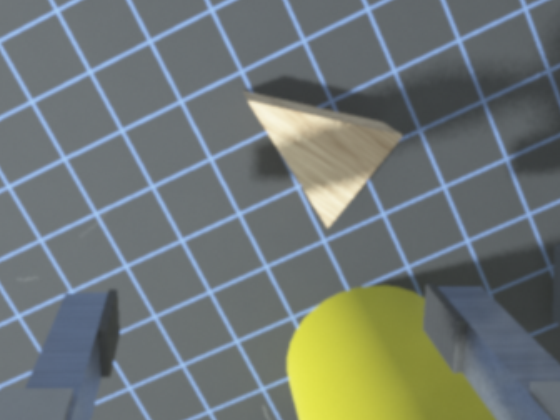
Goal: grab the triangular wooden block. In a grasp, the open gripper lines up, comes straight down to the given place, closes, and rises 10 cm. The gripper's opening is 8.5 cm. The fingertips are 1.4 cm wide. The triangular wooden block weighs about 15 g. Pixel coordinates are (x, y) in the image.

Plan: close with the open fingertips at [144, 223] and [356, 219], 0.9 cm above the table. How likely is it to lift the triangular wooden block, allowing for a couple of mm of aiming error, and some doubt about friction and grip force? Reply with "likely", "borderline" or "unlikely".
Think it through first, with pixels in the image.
Way in: clear.
The fingers overlap it by 1.1 cm from their tips.
They only catch its edge, so the first finger pushes it aside.
Answer: unlikely
